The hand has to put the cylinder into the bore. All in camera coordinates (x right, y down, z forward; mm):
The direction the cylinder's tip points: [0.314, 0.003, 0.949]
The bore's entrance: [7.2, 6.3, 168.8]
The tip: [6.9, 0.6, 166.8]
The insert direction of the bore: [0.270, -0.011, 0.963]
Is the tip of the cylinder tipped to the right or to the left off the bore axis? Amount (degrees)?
right, 3 deg

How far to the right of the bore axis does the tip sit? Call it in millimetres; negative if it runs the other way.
0

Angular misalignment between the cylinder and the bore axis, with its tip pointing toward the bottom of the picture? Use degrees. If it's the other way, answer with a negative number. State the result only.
+1

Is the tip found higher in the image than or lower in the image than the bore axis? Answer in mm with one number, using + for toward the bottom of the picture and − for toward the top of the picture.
-6
